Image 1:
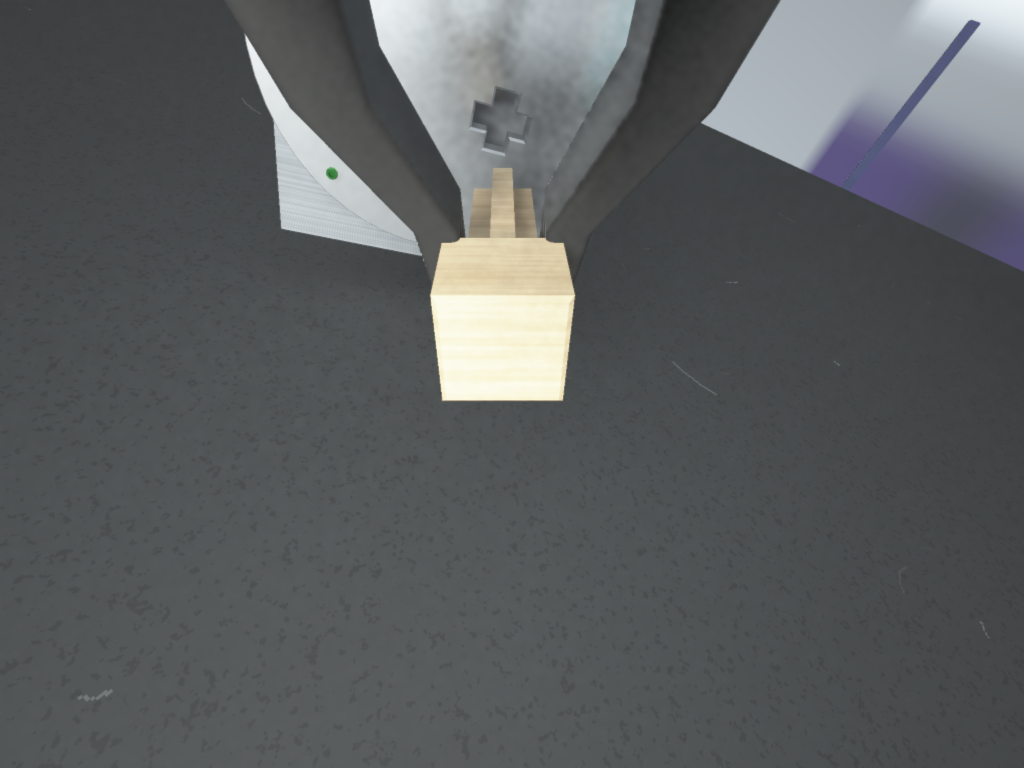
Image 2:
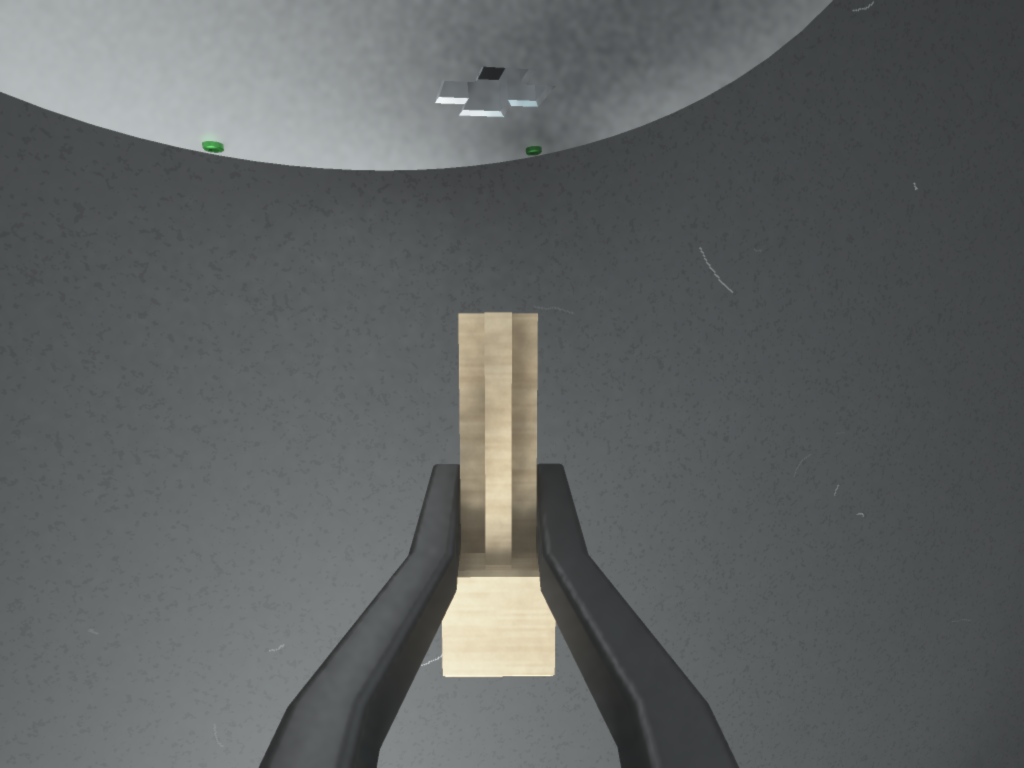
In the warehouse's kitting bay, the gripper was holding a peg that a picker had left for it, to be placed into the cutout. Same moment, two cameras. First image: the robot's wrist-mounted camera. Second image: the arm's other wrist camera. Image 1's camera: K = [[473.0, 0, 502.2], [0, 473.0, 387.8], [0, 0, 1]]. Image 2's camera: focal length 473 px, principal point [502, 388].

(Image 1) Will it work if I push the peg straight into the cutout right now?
No. Swing the peg's tail end 3° right and 5° farther from the camera, pivoting on its tip. Twist it 15° clockwise, as seen from its tail end. Shift the peg 3.6 mm right and 8.2 mm closer to the camera. Then push it straight in.
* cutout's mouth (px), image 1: [500, 122]
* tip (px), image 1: [502, 197]
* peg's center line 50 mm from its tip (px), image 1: [502, 273]
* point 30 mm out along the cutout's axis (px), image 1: [506, 153]
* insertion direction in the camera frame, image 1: [-0.07, -0.72, 0.69]
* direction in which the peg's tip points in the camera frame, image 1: [0.00, -0.67, 0.74]
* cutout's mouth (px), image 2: [493, 94]
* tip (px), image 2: [498, 314]
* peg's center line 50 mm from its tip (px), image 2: [498, 519]
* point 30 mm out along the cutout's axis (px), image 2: [503, 250]
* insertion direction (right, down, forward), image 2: [-0.07, -0.98, -0.19]
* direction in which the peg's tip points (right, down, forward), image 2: [0.00, -0.99, -0.11]
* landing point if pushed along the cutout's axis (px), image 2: [484, 112]
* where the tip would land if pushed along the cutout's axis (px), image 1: [495, 147]
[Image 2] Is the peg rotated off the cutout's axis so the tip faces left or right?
right
